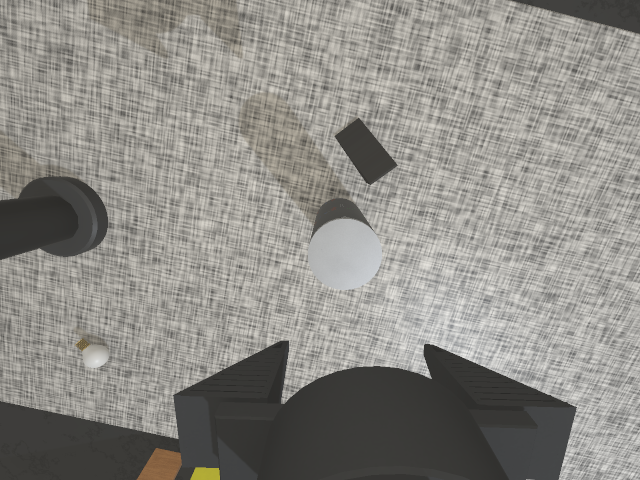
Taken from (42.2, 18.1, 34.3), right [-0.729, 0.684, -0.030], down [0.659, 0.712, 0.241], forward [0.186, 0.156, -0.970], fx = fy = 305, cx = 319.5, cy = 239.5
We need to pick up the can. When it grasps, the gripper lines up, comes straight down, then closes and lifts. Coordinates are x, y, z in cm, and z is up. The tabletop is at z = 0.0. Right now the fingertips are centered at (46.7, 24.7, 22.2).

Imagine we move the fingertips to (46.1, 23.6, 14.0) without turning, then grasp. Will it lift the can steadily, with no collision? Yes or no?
No
